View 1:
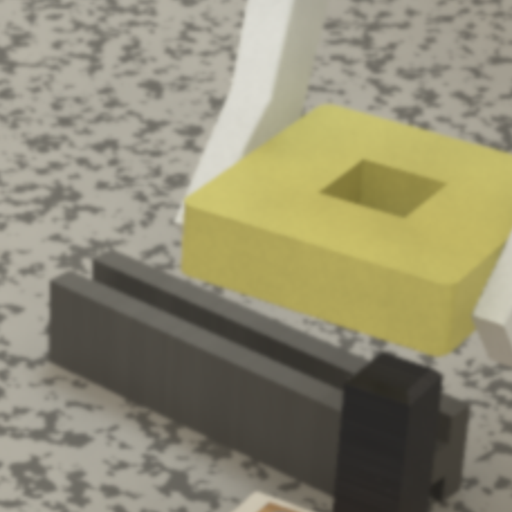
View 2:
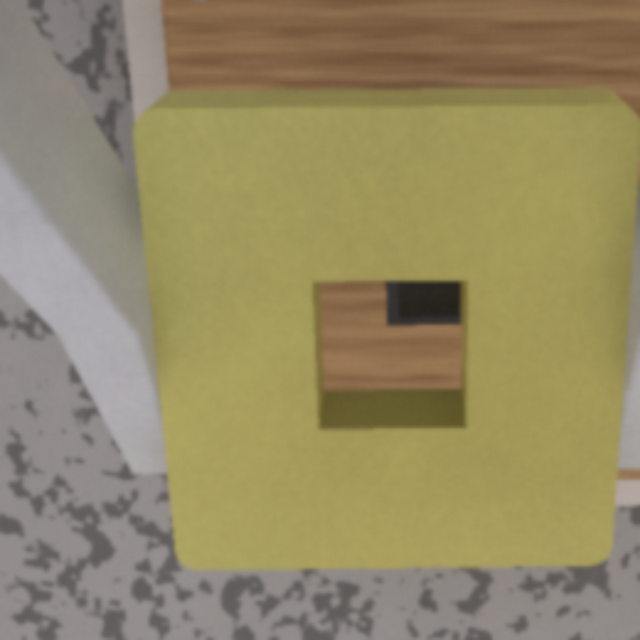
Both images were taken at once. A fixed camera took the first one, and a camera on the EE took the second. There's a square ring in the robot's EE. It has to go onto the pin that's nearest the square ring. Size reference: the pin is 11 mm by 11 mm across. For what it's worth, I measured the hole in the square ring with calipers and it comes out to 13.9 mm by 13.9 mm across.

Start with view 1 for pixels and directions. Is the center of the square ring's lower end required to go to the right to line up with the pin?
yes

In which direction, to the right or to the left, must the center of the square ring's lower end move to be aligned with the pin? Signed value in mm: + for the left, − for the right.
-4.3

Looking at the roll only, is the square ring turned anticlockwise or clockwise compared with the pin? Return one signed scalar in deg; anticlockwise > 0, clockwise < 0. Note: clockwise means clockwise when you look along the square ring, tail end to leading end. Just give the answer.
0

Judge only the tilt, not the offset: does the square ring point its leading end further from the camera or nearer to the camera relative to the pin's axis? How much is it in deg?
0°

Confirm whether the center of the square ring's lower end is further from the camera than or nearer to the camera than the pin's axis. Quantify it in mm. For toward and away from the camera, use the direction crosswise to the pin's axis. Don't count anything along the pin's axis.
further, 2.3 mm

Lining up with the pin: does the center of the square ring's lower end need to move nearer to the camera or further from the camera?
nearer
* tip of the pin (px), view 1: (394, 370)
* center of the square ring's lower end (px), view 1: (376, 258)
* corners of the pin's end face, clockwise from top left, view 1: (357, 374), (382, 351), (432, 367), (406, 390)
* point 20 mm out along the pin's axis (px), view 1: (407, 252)
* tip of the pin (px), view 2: (435, 279)
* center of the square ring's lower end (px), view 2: (391, 321)
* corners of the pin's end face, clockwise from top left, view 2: (397, 241), (473, 241), (472, 316), (398, 317)
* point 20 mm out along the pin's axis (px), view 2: (441, 331)
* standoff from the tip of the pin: 17.4 mm
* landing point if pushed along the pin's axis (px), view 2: (391, 277)
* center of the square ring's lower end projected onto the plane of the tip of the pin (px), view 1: (366, 360)
